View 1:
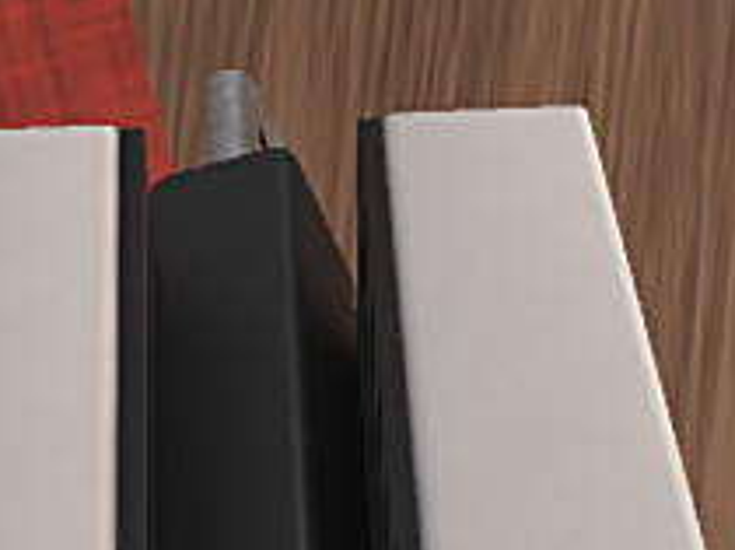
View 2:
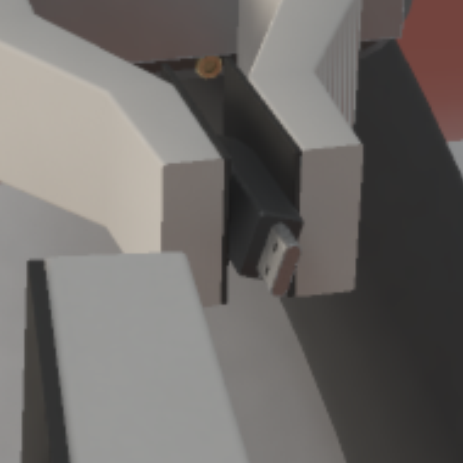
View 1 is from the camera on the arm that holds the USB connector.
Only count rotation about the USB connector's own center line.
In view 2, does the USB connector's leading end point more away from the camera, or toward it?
toward
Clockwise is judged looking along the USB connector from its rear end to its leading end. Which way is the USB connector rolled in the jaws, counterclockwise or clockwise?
counterclockwise
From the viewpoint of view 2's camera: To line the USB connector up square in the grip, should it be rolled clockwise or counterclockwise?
counterclockwise
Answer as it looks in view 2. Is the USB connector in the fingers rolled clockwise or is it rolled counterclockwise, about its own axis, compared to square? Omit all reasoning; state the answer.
clockwise
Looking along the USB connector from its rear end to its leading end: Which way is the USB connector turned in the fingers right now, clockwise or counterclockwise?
counterclockwise
